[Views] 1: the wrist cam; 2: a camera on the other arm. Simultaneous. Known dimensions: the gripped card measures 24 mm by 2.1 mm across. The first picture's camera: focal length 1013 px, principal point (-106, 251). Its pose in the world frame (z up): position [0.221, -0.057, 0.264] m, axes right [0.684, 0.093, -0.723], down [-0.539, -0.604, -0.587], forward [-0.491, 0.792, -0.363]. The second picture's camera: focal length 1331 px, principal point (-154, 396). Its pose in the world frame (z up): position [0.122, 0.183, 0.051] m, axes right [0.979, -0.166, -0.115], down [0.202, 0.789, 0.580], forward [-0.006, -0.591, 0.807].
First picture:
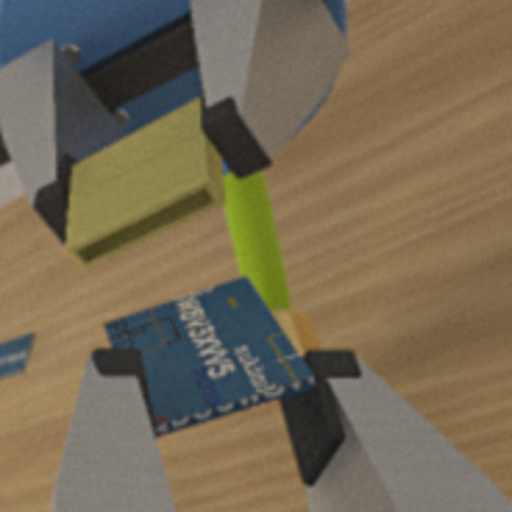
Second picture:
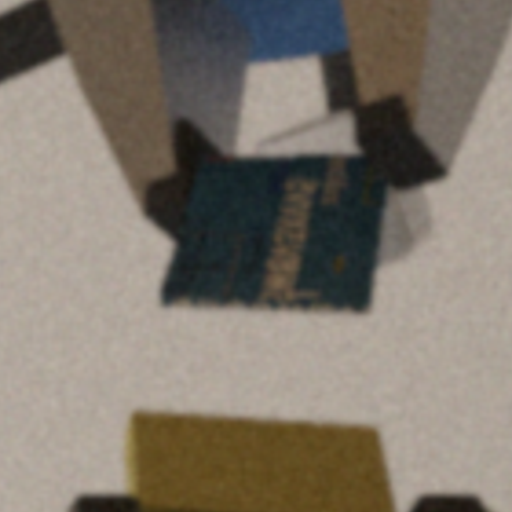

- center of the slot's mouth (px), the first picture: (143, 227)
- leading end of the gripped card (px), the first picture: (175, 304)
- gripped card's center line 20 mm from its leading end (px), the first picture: (204, 365)
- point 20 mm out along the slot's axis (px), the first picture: (144, 303)
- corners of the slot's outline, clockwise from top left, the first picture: (75, 251), (205, 187), (215, 201), (85, 263)
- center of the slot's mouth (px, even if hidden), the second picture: (248, 431)
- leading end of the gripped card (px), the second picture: (261, 304)
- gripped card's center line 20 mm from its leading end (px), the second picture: (284, 210)
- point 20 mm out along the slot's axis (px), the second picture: (231, 306)
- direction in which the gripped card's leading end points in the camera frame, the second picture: [-0.35, 0.65, -0.67]
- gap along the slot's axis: 13 mm
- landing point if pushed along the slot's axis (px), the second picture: (274, 389)
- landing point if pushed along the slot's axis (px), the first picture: (172, 255)

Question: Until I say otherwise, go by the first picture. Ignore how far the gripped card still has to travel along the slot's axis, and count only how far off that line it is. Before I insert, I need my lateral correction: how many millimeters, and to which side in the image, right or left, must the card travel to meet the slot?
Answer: 5 mm, left

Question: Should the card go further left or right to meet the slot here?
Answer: left

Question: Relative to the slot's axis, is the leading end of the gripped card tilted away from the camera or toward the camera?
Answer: away

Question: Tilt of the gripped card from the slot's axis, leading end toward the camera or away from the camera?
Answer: away

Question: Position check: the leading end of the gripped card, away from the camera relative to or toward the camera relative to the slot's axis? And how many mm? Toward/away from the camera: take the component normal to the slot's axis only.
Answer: 6 mm away

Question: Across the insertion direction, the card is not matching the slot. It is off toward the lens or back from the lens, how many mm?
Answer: Back from the lens, 6 mm.

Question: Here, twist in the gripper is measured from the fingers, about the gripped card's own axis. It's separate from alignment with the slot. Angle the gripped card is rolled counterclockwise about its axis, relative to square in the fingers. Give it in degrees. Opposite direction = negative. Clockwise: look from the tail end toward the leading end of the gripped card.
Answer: 23

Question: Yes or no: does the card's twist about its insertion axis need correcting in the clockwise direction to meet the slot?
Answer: No

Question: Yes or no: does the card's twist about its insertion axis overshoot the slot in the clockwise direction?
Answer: Yes

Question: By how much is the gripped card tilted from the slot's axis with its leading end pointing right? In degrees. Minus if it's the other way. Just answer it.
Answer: -11

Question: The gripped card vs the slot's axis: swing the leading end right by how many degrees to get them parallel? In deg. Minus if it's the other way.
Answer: 11
